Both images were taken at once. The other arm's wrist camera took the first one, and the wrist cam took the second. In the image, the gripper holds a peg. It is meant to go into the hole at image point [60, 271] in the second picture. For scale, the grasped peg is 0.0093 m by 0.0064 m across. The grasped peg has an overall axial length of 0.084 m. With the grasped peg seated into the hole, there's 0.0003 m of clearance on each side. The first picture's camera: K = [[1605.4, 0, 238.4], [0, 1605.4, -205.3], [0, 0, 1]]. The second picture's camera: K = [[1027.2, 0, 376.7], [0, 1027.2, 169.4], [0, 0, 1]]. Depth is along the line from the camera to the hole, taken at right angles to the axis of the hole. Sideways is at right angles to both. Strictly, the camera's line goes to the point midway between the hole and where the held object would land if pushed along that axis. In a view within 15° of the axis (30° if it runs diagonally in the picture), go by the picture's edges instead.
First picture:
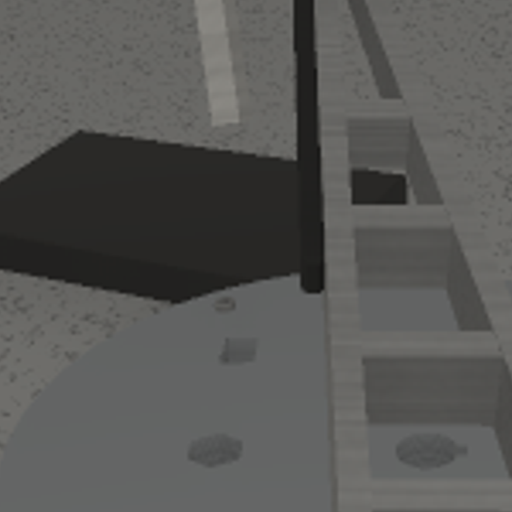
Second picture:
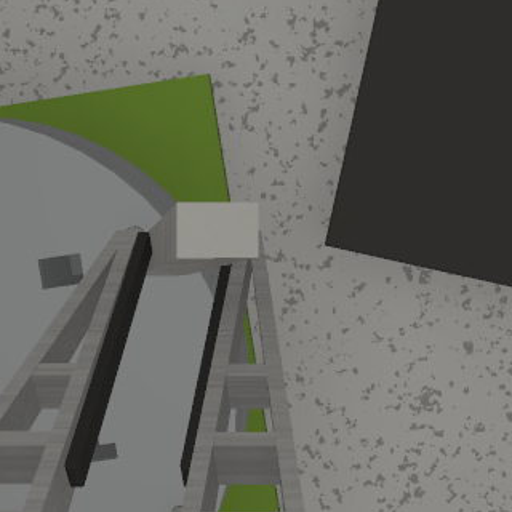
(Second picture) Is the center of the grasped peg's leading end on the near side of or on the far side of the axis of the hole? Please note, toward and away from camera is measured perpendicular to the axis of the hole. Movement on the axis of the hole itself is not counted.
near side
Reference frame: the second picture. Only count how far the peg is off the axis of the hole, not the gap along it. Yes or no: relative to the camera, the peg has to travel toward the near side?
No
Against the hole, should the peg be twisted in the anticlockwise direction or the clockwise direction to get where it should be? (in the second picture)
anticlockwise
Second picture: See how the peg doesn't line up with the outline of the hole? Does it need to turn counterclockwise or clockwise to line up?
counterclockwise
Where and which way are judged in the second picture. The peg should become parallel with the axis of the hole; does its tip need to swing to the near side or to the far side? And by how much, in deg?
19 degrees to the near side
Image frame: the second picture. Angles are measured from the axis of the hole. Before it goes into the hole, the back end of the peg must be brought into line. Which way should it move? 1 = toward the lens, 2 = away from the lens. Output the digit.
2
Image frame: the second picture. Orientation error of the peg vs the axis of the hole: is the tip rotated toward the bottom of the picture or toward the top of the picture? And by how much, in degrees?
1 degree down
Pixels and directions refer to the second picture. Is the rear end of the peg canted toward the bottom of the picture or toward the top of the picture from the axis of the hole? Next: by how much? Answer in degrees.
1 degree up
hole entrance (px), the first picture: x=239, y=349
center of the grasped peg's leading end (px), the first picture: x=232, y=122
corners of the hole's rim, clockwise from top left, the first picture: x=226, y=338, x=258, y=337, x=253, y=362, x=219, y=362
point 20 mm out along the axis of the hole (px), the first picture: x=231, y=259
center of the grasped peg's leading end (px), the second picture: x=161, y=259
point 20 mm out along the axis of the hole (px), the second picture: x=30, y=284
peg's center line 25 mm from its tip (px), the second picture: x=172, y=253
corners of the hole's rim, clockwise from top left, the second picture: x=37, y=259, x=79, y=253, x=84, y=283, x=42, y=289
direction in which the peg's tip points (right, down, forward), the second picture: [-0.28, 0.12, 0.95]
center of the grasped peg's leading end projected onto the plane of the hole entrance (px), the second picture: x=196, y=238
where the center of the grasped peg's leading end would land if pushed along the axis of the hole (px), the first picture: x=245, y=277
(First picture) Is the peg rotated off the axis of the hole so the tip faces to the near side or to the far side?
near side
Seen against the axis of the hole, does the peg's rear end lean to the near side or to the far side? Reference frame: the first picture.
far side
